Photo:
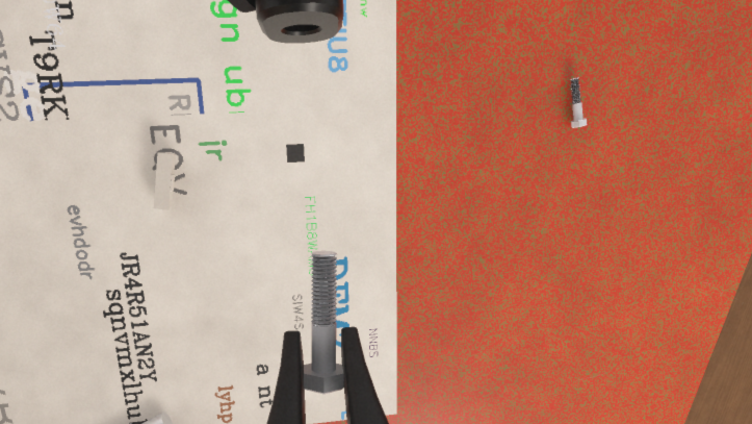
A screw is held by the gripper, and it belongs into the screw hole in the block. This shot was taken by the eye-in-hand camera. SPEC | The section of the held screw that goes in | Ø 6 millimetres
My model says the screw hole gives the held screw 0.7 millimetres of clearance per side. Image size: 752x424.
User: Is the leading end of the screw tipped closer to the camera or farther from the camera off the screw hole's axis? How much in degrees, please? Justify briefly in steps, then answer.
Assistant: If it were straight, the screw would be seen about 99° from end-on
It's seen about 99° from end-on
Its rear end leans 99 - 99 = 0°
Answer: 0°
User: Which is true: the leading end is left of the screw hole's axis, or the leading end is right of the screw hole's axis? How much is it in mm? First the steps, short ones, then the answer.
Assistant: Leading end at (324, 252), screw hole at (301, 30)
Gap along the axis ≈ 46.6 mm
Pushed straight in, it lands at (310, 29)
Its miss has a component of 9.3 px right
Scale that way ≈ 4.85 px/mm
Offset = 9.3 / 4.85 = 1.9 mm
Answer: right, 1.9 mm
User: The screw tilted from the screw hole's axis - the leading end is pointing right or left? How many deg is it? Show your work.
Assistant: Leading end at (324, 252)
30 mm back along its center line: (323, 378)
If it were straight, that would be at (331, 377)
The difference has a component of 8.1 px left
At about 4.22 px/mm, that's 8.1 / 4.22 = 1.9 mm
Its rear end leans asin(1.9 / 30) = 4° that way, so its leading end points right
Answer: right, 4°
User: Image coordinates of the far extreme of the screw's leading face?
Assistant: (324, 250)
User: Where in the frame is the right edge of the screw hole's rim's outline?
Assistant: (319, 29)
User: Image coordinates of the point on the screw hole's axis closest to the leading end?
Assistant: (315, 253)
